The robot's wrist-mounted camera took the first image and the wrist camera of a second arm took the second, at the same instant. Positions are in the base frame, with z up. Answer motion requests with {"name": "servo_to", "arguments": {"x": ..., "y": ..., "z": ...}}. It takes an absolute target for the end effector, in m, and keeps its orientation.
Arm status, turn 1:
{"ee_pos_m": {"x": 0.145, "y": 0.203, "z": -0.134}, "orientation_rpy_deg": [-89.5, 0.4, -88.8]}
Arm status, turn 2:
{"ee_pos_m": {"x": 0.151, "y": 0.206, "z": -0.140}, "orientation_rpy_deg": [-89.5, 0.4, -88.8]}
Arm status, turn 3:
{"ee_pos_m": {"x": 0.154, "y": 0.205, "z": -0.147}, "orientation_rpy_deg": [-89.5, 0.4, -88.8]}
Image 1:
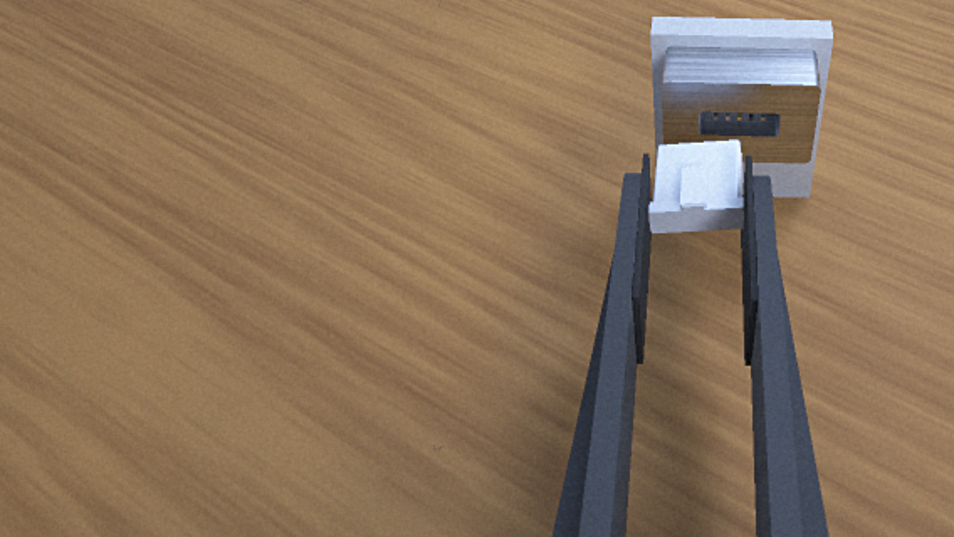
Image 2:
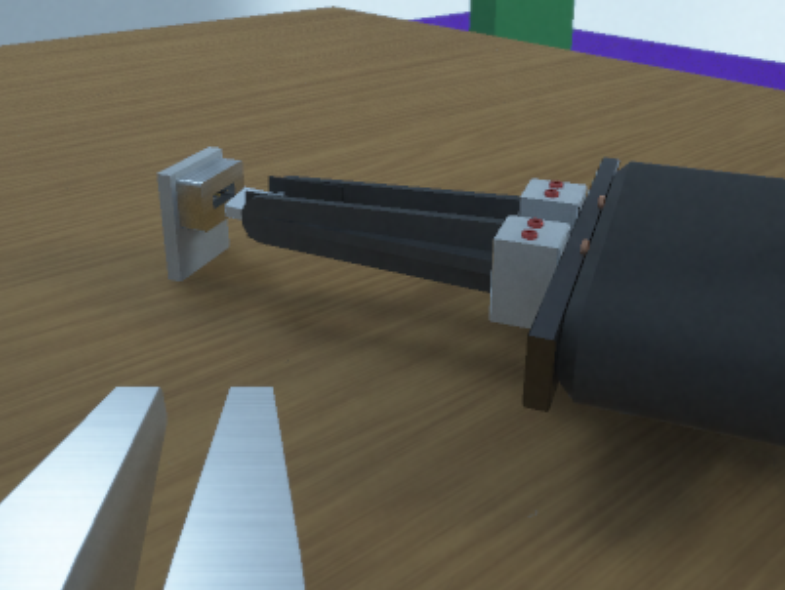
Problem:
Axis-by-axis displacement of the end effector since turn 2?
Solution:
{"x": 0.003, "y": -0.001, "z": -0.007}
